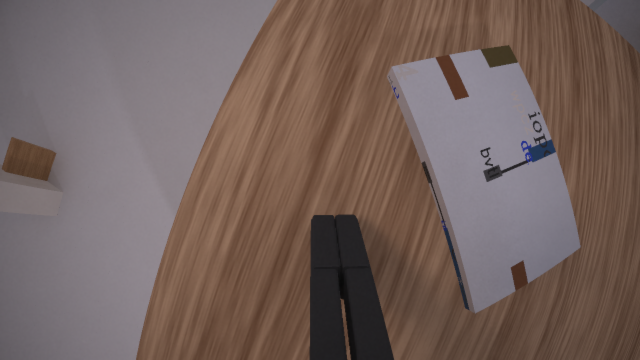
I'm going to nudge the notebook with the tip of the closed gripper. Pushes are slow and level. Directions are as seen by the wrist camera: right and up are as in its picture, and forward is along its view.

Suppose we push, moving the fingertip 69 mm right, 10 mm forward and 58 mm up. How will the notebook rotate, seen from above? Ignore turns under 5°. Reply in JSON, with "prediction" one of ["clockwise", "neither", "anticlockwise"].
{"prediction": "clockwise"}
